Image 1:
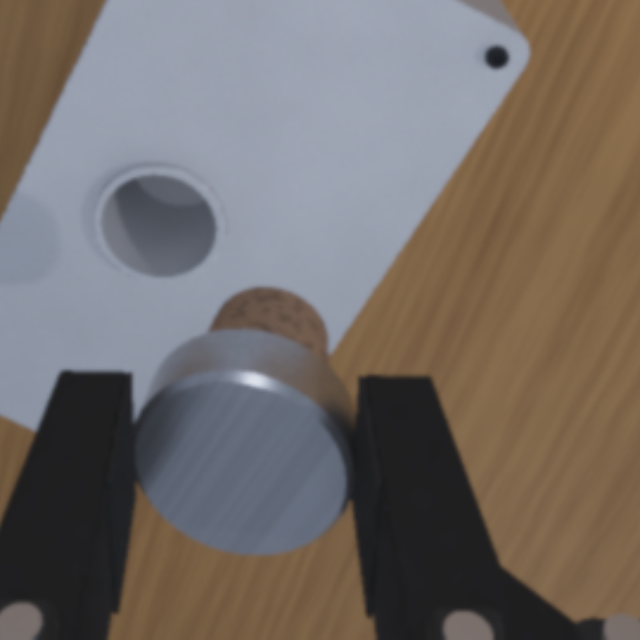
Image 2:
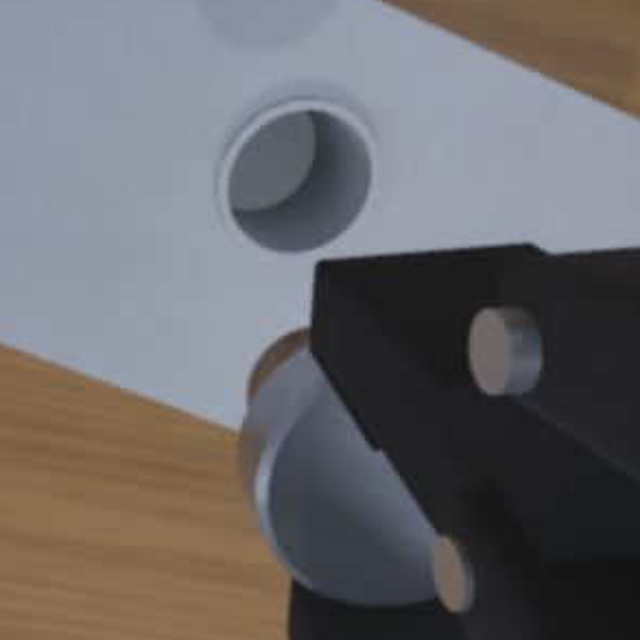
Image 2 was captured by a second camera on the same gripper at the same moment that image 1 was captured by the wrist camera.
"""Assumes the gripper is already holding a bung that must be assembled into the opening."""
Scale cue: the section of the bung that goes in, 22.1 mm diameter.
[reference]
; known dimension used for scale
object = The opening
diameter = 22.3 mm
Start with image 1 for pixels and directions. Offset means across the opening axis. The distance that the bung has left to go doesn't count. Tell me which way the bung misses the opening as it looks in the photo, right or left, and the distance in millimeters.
Right, 23.2 millimeters

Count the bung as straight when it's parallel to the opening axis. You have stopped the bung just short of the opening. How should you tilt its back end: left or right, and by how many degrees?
Right, 5°

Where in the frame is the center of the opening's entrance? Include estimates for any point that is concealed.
[158, 227]

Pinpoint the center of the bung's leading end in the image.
[270, 337]

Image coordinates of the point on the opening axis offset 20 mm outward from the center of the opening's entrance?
[139, 285]

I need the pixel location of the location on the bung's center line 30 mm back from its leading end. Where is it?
[239, 468]

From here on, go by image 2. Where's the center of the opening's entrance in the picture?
[299, 184]

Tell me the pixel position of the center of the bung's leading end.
[315, 390]

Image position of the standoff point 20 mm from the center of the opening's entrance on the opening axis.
[340, 215]

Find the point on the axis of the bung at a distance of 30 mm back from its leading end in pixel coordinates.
[400, 486]

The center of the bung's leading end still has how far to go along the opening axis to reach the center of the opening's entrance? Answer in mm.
26.8 mm

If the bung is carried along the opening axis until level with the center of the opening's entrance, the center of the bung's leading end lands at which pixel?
[267, 322]

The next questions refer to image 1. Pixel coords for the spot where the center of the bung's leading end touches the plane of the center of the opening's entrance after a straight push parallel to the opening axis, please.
[277, 252]

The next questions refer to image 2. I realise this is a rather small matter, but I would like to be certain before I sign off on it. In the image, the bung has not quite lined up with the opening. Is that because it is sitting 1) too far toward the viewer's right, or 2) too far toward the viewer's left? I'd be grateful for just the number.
2

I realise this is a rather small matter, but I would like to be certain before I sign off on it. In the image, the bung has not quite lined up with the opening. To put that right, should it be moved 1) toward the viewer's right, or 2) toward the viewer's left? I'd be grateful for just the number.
1

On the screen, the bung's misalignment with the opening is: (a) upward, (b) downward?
(b) downward

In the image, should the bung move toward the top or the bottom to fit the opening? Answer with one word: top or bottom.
top

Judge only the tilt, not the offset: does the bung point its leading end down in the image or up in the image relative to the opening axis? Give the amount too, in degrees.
Down, 5°
